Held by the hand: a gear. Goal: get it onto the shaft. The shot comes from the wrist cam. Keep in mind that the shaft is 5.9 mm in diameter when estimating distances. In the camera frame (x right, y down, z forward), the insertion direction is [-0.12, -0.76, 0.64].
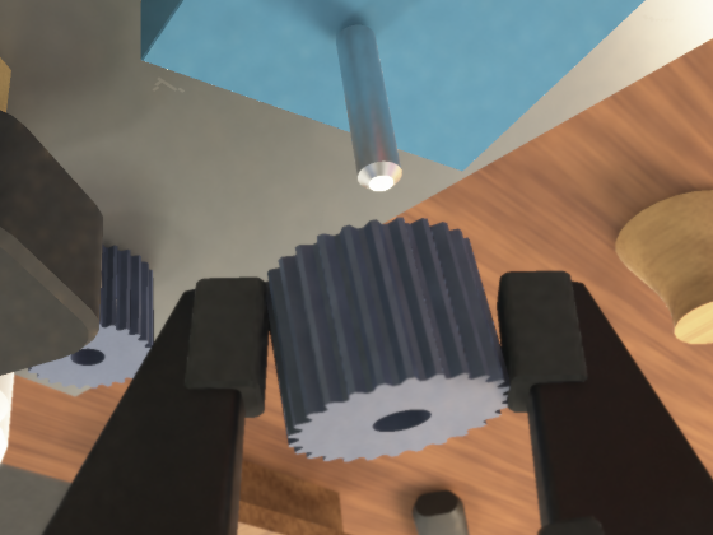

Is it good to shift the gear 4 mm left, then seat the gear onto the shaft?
Not yet. That move goes the wrong way. Tilt the gear's tail end 3 degrees left and 7 degrees to the near side, pivoting on its leading end. Move the gear 4 mm right. Then guide it straight on.
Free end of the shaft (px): (381, 183)
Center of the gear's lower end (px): (368, 272)
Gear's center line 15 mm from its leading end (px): (394, 387)
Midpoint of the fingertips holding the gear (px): (382, 291)
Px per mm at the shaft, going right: 7.6
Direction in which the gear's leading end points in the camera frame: [-0.19, -0.82, 0.54]
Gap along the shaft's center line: 13 mm
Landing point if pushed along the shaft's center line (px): (354, 187)
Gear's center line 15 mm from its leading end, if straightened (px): (385, 382)
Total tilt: 8 degrees
